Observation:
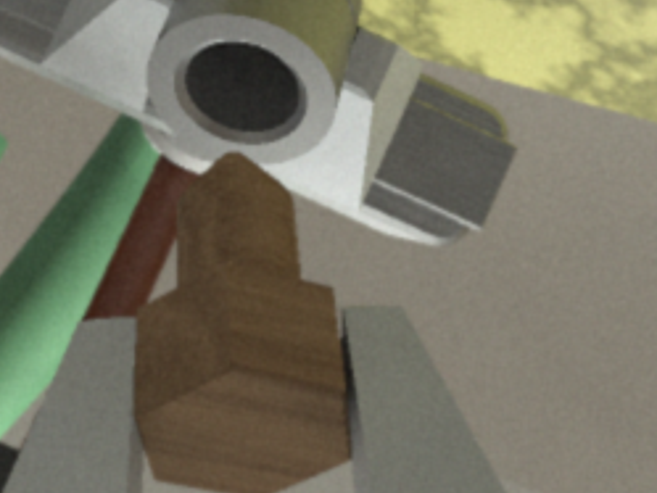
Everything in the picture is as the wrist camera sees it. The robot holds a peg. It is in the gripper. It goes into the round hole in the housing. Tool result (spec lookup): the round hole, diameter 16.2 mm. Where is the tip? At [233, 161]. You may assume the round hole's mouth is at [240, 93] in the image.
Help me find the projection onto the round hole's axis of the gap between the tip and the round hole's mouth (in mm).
12 mm
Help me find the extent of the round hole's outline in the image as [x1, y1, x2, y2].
[182, 46, 298, 137]
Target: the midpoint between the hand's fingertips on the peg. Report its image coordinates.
[241, 333]
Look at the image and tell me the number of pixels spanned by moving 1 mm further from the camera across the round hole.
5.4
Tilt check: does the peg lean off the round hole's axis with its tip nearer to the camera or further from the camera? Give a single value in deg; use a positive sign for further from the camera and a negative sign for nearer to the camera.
3.8
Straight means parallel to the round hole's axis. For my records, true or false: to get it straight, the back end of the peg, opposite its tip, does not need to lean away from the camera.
False
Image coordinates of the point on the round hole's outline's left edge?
[183, 75]
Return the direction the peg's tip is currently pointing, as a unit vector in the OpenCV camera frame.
[-0.04, -0.67, 0.74]
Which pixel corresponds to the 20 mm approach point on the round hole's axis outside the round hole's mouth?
[205, 196]
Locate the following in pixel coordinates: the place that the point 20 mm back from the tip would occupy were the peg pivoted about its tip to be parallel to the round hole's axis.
[195, 277]
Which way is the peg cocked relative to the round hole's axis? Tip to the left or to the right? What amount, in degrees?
Left, 14.1 deg
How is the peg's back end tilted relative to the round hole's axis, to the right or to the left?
Right
